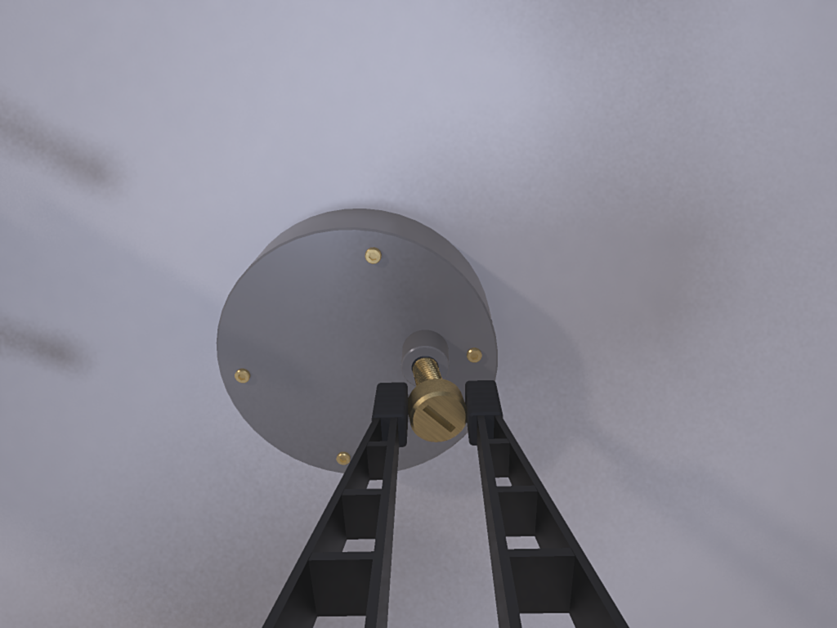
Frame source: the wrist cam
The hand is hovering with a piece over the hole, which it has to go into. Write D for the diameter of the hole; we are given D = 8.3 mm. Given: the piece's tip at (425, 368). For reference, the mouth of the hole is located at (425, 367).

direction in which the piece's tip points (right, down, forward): [-0.12, -0.37, 0.92]
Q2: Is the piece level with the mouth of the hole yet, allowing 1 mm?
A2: yes
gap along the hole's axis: 0.7 mm
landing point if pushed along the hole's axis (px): (425, 367)
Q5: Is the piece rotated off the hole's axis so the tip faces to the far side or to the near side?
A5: far side
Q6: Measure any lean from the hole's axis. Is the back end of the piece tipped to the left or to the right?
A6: right
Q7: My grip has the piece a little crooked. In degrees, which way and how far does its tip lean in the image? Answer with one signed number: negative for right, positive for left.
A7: 7.6°
